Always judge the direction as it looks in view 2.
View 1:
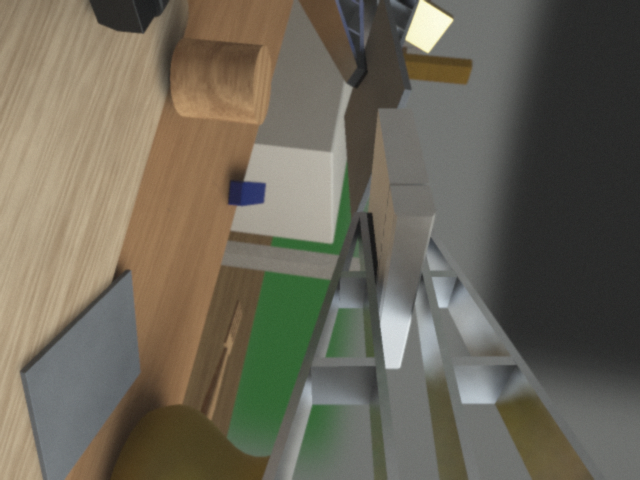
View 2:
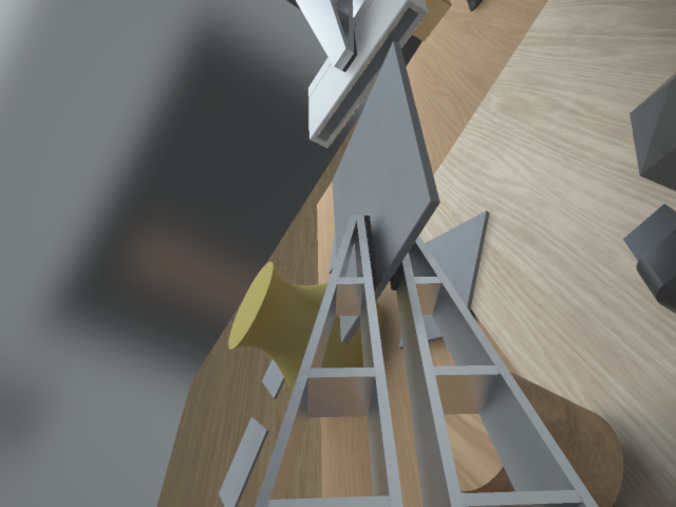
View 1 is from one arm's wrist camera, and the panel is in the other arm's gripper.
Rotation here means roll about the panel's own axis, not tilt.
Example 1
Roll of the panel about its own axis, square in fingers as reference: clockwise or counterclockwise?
Clockwise
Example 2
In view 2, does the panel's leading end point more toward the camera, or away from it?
Away
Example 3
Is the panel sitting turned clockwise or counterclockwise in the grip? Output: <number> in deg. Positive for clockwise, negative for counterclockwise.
17
